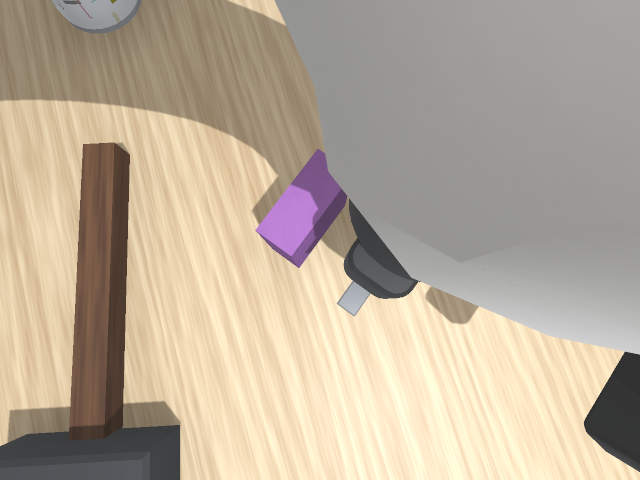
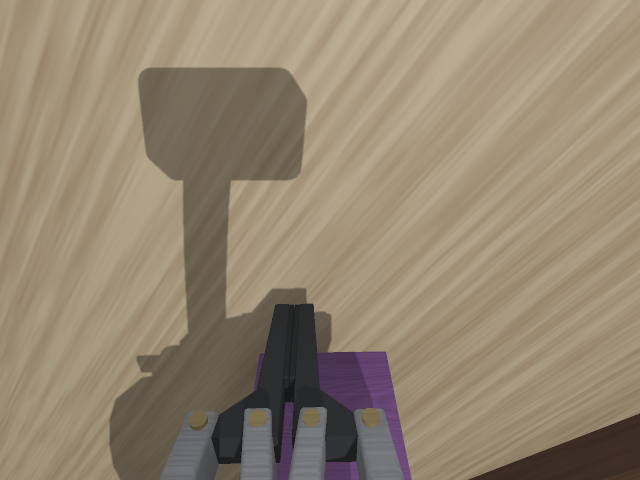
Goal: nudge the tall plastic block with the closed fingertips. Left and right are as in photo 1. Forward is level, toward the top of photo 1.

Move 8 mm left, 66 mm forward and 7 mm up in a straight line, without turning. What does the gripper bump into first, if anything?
The tall plastic block
